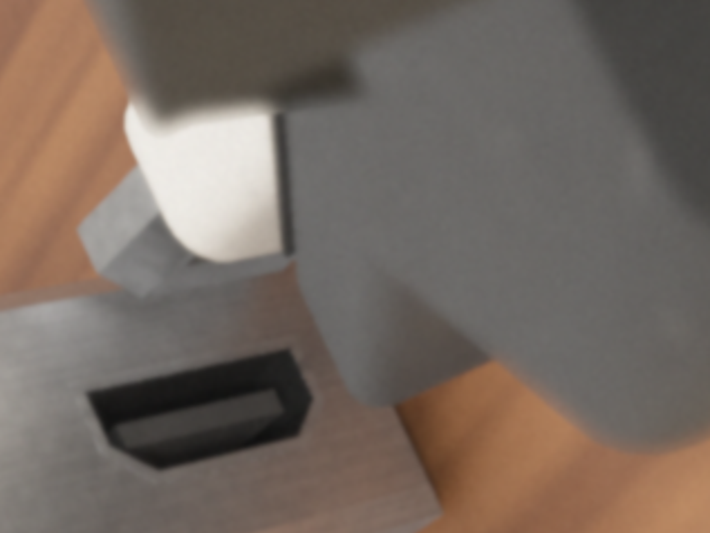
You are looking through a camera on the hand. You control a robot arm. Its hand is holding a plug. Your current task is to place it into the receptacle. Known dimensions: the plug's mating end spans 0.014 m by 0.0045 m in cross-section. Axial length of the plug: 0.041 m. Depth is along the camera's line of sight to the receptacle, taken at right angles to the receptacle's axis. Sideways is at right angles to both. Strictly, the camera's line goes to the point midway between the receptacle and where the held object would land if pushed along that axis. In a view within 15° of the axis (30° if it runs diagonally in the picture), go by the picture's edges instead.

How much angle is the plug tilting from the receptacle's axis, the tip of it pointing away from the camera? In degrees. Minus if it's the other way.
1
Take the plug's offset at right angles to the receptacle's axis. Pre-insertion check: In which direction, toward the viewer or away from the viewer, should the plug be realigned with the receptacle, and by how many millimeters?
Toward the viewer, 5.8 mm
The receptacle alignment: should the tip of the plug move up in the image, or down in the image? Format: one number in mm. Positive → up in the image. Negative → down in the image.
-7.1
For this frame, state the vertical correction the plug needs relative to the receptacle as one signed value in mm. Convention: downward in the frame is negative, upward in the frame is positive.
-7.1 mm
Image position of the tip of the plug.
[194, 249]
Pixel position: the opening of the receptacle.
[210, 411]
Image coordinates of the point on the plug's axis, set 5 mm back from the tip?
[242, 203]
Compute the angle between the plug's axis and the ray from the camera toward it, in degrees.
44 deg
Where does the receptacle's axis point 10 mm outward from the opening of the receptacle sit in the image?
[315, 324]
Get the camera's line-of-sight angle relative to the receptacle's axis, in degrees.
43 deg
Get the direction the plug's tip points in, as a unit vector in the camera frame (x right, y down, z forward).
[-0.56, 0.39, 0.72]
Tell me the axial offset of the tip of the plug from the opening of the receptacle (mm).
1.3 mm
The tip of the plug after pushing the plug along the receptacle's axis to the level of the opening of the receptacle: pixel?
[181, 260]
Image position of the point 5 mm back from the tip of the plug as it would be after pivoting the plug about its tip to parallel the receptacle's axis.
[244, 203]
